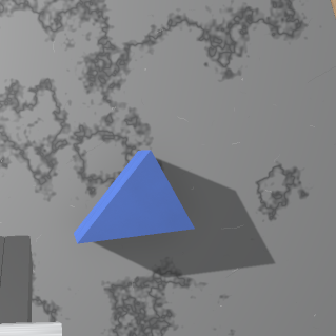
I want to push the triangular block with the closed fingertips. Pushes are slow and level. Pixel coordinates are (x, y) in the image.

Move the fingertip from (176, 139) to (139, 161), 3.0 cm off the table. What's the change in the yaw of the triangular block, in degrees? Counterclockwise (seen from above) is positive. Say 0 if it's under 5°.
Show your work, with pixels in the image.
In the image, it goes mostly left.
The center of mass is at (134, 204).
The push's line passes above the center of mass.
Pushing left, above the center of mass, turns it counterclockwise.
Answer: 29
